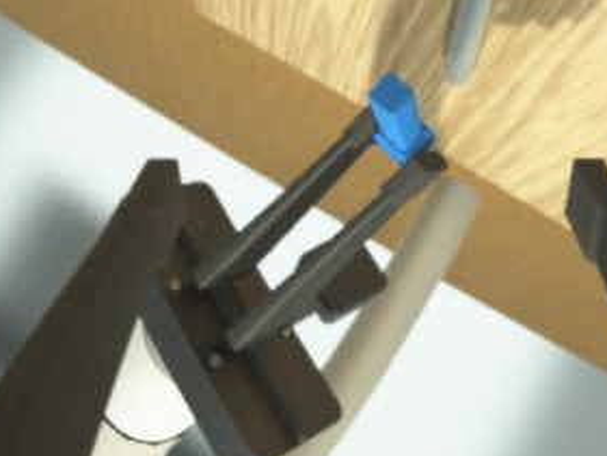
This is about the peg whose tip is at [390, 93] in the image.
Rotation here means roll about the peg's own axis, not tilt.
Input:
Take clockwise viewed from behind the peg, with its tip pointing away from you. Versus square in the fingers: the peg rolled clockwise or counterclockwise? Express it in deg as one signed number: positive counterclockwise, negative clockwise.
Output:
-14
